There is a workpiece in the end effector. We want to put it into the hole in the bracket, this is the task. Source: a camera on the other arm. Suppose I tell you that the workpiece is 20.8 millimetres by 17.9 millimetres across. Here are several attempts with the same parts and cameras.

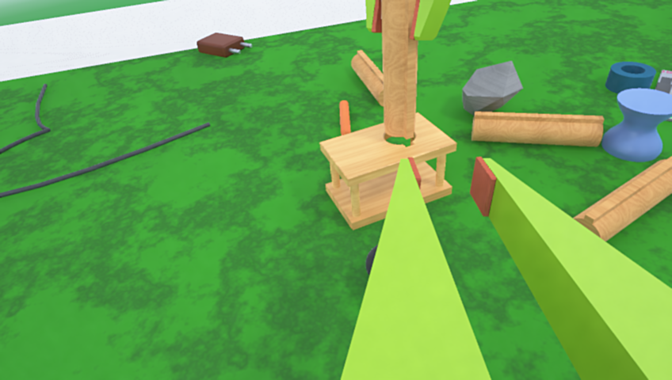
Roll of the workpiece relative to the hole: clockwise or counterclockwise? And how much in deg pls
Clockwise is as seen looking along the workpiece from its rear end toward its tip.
0°

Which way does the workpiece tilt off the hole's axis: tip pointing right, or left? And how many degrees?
0°

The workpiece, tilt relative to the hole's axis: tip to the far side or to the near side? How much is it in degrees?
0°

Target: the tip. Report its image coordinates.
(399, 128)

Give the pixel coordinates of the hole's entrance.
(399, 135)

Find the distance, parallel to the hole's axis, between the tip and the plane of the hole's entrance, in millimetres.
4.6 mm

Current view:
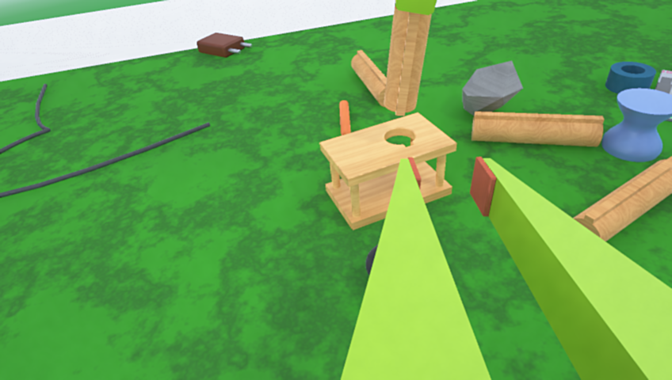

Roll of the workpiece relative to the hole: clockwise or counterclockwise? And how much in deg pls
Clockwise, 28°

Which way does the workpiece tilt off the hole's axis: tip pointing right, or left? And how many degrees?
Left, 7°

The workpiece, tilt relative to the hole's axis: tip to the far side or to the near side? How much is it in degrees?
Far side, 3°

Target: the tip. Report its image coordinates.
(399, 104)

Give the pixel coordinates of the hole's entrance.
(399, 135)

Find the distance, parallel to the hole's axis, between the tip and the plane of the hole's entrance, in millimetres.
20.7 mm

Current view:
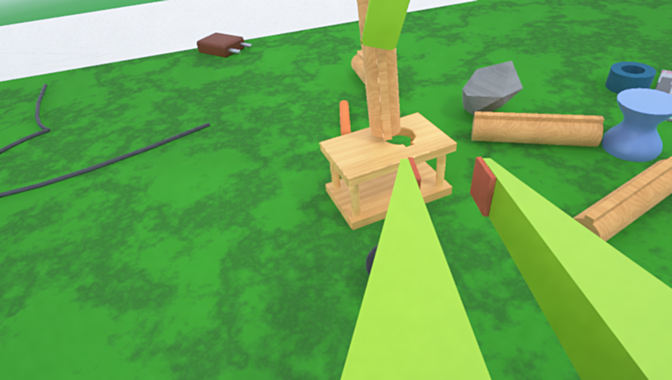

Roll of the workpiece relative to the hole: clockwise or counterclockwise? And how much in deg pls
Clockwise, 21°

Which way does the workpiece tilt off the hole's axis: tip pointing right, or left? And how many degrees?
Right, 3°

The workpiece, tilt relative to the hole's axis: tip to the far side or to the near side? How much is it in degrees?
Near side, 2°

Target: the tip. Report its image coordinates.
(385, 129)

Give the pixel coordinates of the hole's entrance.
(399, 135)

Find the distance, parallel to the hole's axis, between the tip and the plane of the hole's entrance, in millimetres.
2.4 mm

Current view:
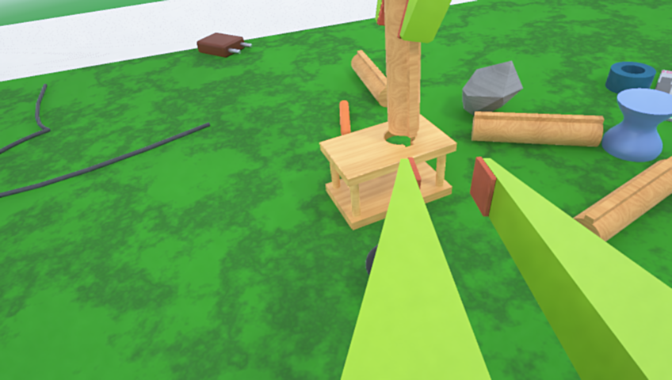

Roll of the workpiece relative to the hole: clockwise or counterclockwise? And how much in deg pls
Clockwise, 3°

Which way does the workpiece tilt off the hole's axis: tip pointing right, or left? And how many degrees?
Right, 1°

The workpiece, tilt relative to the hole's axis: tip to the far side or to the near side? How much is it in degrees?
Near side, 3°

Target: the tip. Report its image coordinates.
(403, 128)

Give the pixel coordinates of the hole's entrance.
(399, 135)

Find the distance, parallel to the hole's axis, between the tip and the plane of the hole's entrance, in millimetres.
5.3 mm
